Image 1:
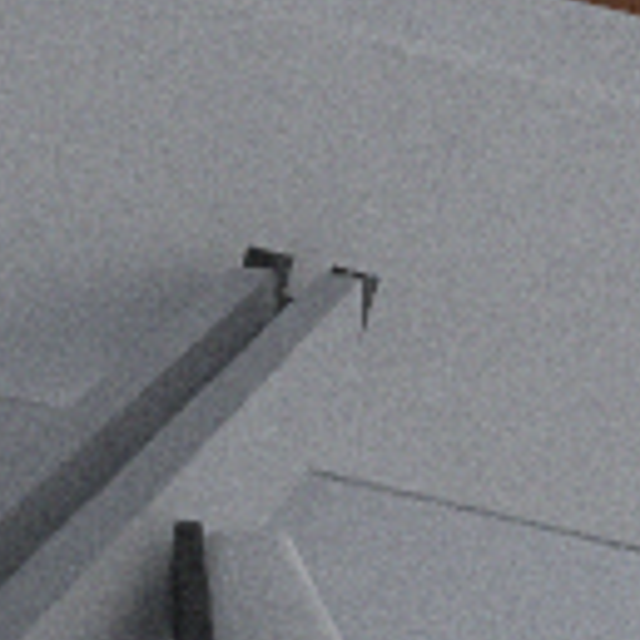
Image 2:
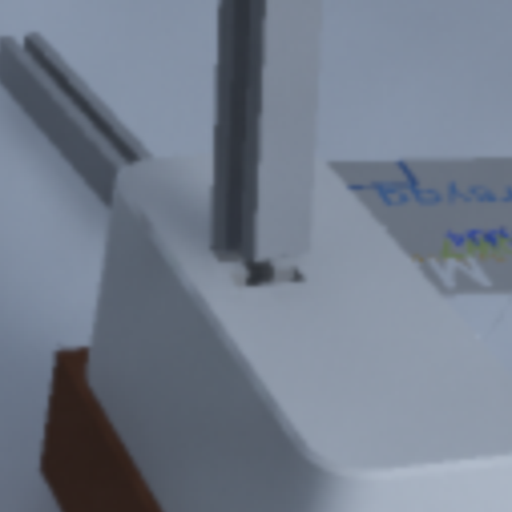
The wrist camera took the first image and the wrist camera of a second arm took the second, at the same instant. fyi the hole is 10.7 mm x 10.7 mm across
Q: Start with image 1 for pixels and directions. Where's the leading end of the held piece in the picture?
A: (297,334)
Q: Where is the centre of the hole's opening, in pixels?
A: (295,324)
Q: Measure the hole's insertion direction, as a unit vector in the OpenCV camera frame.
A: [0.00, -0.28, 0.96]
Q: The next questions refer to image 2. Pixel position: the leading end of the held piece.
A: (259,252)
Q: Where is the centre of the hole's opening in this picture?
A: (257,264)
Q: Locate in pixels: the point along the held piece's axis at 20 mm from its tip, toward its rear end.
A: (265,112)
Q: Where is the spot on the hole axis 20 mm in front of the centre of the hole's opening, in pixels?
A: (283,140)
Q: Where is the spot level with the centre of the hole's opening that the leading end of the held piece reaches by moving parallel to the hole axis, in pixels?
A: (257,264)
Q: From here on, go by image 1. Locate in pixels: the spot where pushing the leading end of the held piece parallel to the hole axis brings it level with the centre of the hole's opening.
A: (294,325)
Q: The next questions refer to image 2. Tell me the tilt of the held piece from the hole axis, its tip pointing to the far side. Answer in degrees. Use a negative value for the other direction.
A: -17.2
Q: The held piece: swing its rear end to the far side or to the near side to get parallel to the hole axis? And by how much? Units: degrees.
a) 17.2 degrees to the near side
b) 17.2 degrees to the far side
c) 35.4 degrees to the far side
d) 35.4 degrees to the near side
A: a
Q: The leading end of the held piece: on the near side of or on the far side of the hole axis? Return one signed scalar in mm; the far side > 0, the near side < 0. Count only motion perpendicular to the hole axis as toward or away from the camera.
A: 0.0
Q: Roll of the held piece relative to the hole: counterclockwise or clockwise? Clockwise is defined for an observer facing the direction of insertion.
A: counterclockwise
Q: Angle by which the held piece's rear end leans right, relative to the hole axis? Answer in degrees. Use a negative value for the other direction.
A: -9.2
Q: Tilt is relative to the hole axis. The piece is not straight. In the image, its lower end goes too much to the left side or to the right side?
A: right
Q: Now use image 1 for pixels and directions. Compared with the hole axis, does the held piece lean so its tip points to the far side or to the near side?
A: far side
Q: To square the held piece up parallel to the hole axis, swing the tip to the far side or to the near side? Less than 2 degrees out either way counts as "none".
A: near side
